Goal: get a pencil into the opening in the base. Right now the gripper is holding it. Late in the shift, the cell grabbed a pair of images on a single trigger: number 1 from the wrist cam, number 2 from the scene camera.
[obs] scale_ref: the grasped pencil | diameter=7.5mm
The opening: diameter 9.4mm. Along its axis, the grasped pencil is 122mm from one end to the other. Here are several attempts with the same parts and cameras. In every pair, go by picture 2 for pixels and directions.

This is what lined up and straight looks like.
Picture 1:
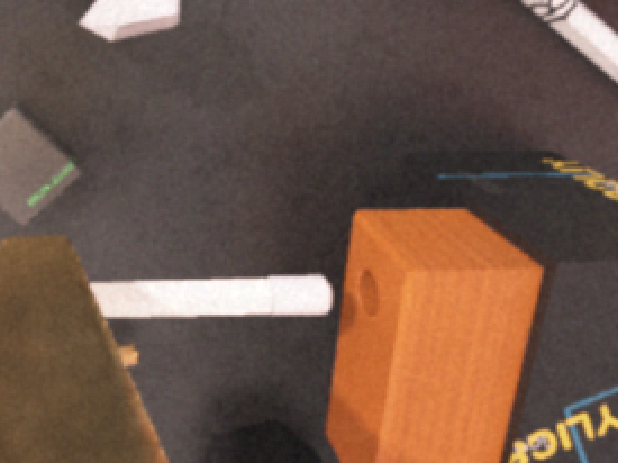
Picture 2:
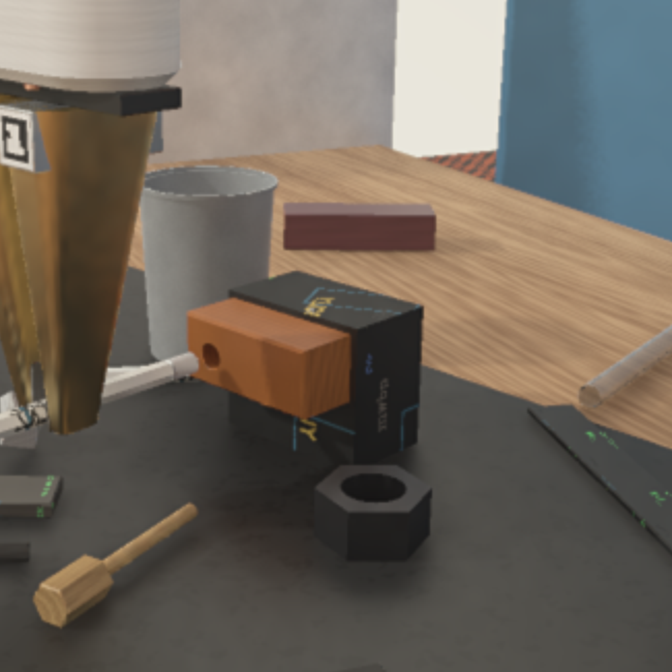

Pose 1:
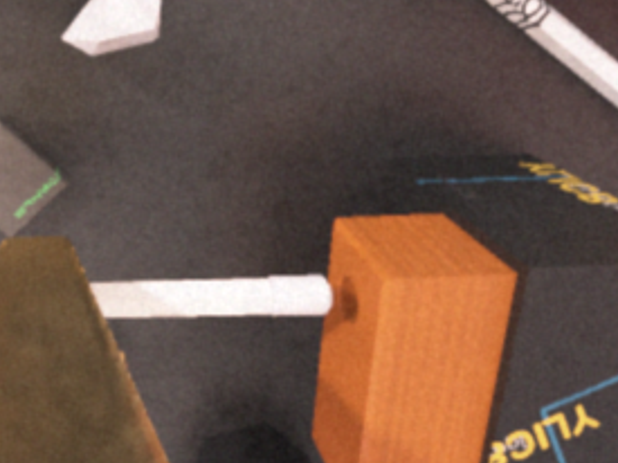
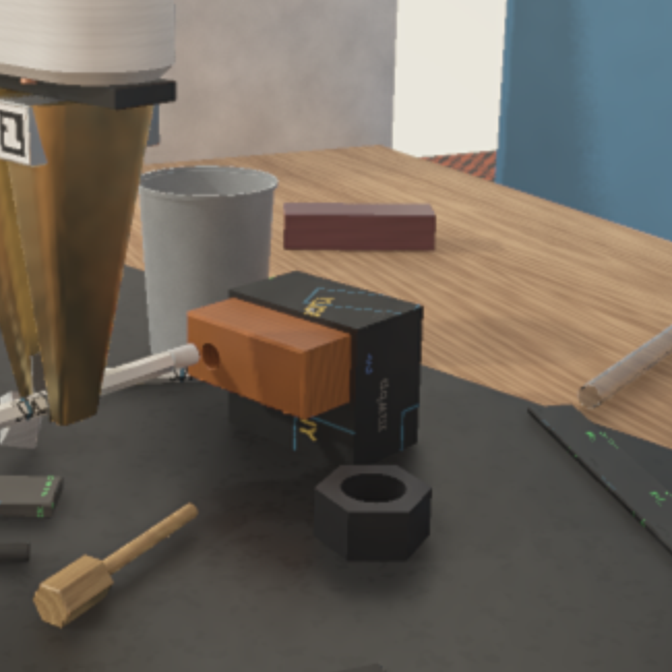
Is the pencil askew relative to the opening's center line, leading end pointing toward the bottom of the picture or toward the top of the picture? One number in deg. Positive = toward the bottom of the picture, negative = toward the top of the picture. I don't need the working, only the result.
-0.2

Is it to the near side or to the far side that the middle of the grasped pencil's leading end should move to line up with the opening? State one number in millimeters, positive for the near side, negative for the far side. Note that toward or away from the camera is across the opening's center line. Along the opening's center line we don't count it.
1.6

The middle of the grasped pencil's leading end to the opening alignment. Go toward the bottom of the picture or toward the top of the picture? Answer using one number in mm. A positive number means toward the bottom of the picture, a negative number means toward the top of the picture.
2.9

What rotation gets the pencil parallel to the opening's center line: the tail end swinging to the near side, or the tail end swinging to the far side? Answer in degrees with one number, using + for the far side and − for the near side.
-1.0
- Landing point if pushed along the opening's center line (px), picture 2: [205, 349]
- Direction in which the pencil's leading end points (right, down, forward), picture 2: [0.70, -0.21, 0.68]

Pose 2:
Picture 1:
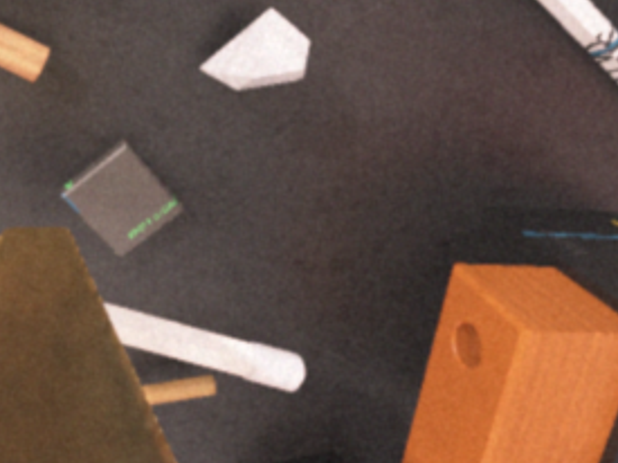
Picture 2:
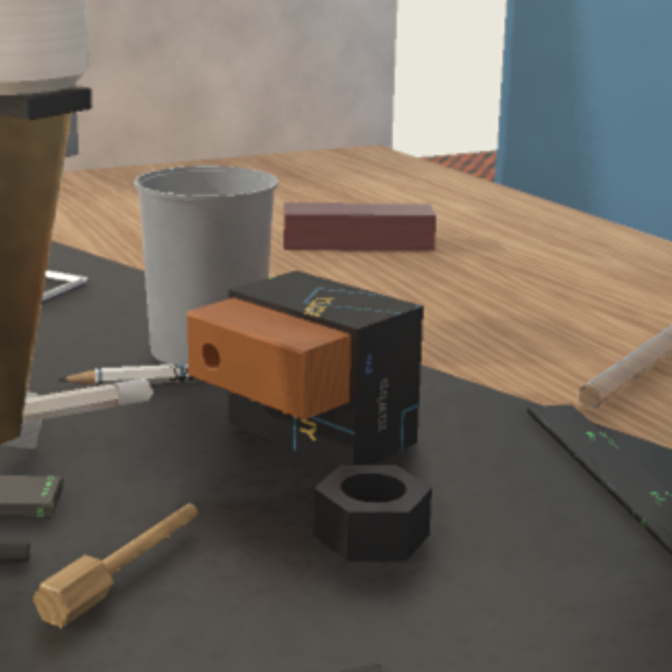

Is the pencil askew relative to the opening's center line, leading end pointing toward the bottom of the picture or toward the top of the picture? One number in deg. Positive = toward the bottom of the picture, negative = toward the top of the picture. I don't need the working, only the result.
8.3

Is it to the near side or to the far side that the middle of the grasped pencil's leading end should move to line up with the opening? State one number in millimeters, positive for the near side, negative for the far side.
-7.2

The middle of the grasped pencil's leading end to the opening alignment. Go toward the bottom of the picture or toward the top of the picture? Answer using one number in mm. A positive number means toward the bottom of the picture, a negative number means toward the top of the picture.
-3.8

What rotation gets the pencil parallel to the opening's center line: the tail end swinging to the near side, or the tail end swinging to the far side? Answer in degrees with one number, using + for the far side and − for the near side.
-14.2
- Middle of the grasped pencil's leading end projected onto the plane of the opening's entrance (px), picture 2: [226, 362]
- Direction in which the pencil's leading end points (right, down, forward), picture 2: [0.87, -0.12, 0.48]

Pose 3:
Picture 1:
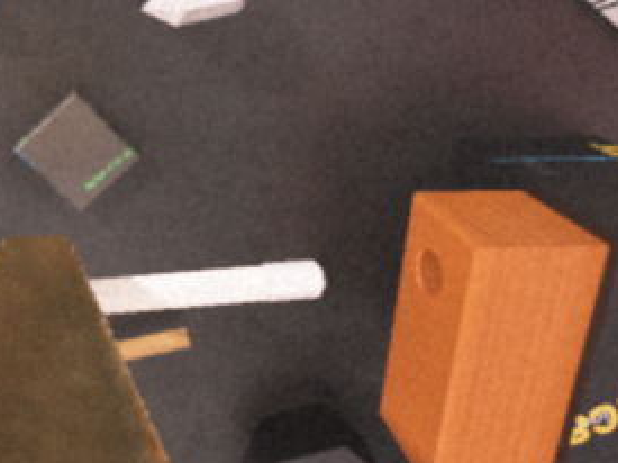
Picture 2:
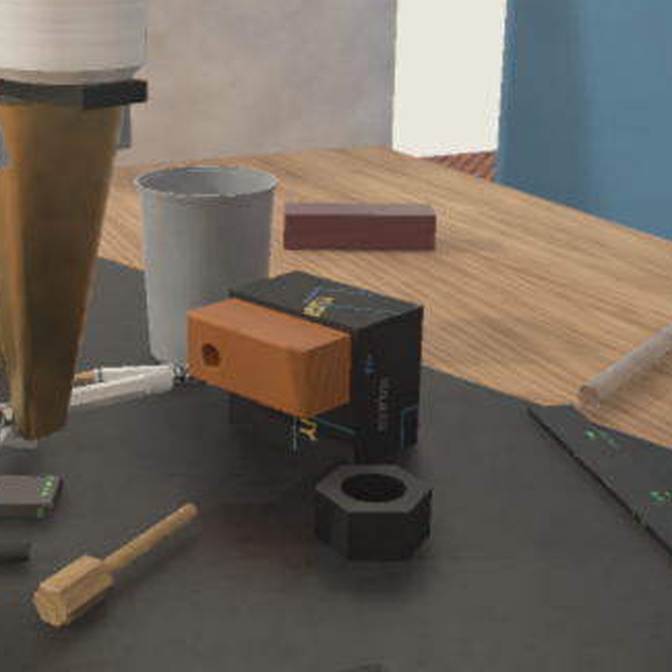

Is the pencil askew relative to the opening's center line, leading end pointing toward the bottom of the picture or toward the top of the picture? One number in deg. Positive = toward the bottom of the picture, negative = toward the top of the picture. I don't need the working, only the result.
4.8

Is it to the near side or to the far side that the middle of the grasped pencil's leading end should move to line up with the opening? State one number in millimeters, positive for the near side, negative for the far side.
-0.8

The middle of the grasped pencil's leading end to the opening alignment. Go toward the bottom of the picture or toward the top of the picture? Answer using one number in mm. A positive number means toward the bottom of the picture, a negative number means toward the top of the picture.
-2.9

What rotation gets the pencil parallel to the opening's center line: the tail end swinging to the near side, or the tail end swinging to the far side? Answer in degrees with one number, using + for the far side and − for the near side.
2.8
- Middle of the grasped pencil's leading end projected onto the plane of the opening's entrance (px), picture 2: [214, 363]
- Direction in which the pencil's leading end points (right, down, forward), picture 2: [0.68, -0.12, 0.72]

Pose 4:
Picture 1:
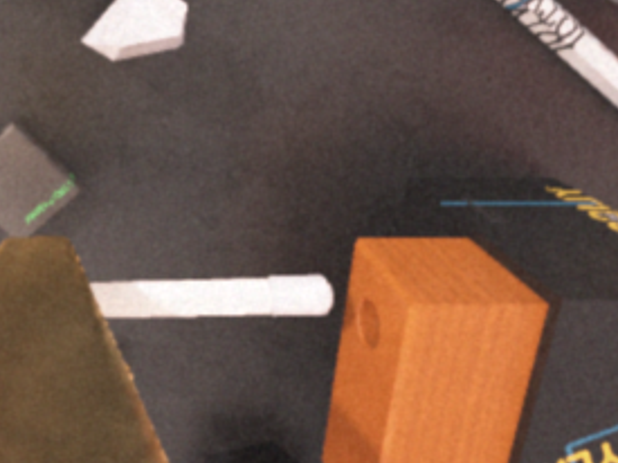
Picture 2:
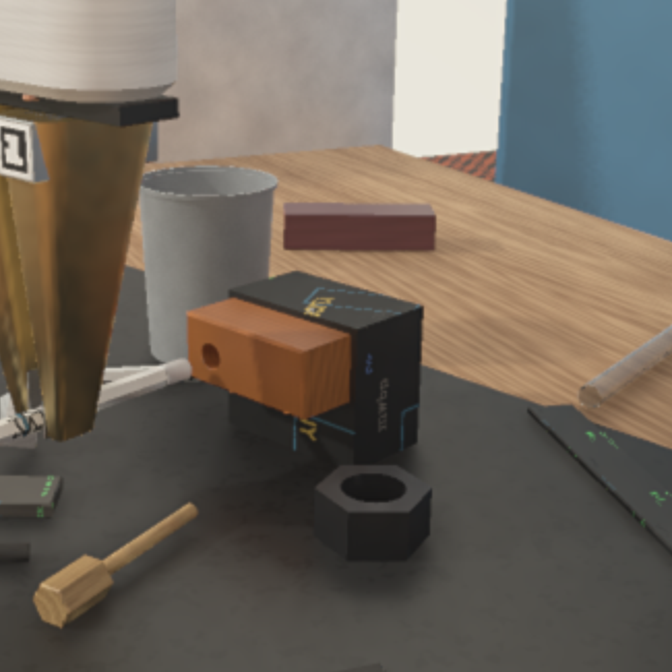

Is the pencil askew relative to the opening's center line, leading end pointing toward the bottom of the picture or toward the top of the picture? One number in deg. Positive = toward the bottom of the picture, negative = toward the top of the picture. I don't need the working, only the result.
-0.6

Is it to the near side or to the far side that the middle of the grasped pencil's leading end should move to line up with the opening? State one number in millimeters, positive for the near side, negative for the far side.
5.4

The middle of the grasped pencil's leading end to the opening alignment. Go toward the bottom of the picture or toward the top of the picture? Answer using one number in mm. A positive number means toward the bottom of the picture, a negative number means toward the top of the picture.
-1.1

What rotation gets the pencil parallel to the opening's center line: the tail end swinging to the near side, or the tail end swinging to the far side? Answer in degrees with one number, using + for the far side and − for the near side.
1.2
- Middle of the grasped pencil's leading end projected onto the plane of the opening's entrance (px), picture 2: [202, 362]
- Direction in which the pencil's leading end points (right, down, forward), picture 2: [0.68, -0.21, 0.71]

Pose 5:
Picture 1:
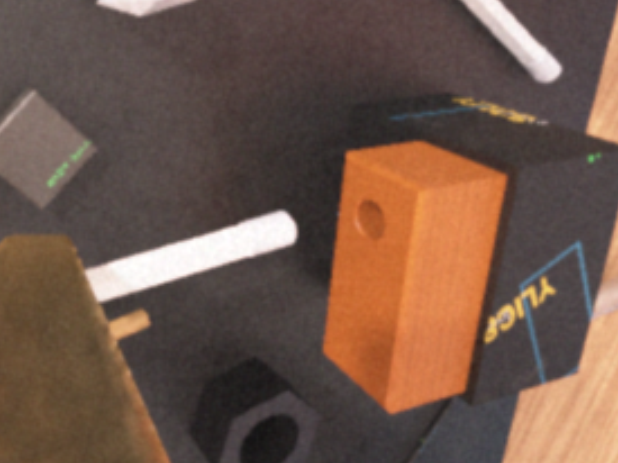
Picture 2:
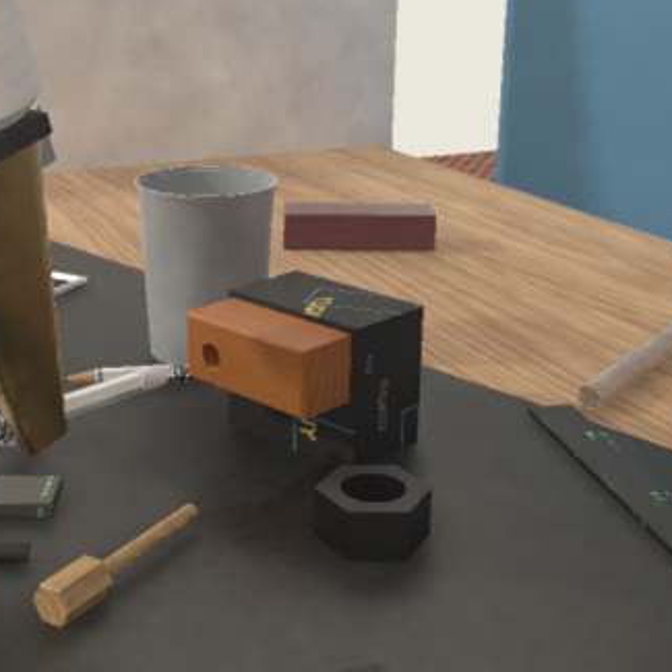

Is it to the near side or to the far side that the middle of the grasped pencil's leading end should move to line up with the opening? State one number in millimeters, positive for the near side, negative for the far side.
1.7

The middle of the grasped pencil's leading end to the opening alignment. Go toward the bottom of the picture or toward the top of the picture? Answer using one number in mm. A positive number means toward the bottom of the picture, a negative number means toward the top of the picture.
-0.5

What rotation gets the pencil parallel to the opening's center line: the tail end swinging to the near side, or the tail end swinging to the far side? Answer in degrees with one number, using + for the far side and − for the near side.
5.3
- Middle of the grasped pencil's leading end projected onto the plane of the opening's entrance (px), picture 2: [207, 358]
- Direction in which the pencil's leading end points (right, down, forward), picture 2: [0.63, -0.19, 0.76]
